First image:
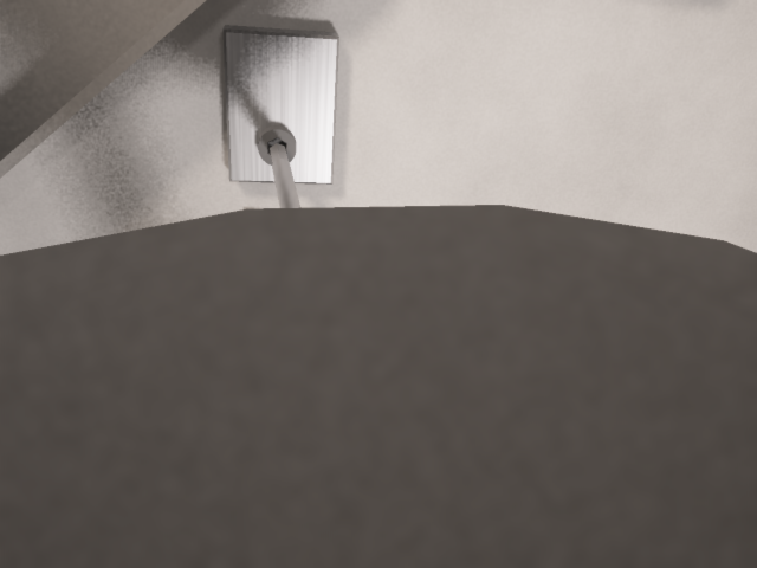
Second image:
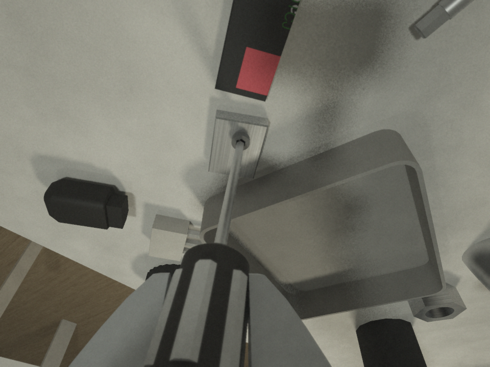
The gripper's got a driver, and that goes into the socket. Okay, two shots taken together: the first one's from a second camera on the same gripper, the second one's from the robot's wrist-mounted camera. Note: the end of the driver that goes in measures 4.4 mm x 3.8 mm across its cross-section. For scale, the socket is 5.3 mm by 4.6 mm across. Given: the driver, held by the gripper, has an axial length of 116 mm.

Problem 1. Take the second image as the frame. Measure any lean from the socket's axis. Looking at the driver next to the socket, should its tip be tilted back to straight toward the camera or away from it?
Its tip should be tilted back toward the camera.
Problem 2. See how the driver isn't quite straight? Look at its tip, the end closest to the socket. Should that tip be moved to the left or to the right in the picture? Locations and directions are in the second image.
Left
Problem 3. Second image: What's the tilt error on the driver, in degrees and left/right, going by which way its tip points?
4° right
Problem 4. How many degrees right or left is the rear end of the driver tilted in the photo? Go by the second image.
4° left.
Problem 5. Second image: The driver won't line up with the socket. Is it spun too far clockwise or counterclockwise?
It's spun 9° too far counterclockwise.
